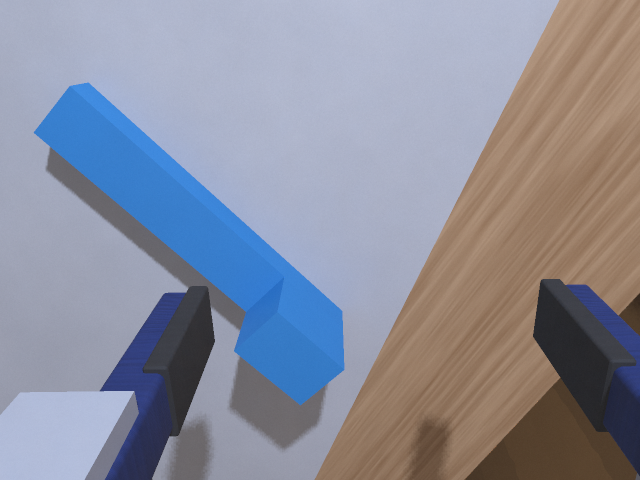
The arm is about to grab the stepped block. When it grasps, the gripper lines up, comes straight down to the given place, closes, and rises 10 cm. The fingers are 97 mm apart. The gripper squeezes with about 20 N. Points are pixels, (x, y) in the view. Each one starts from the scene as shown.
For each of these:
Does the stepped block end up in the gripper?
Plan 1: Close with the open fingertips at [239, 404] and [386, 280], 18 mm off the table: Yes.
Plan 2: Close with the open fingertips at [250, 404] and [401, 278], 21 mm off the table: Yes.
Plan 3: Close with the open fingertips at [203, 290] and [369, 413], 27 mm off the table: Yes.
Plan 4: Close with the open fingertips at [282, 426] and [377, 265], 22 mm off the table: Yes.
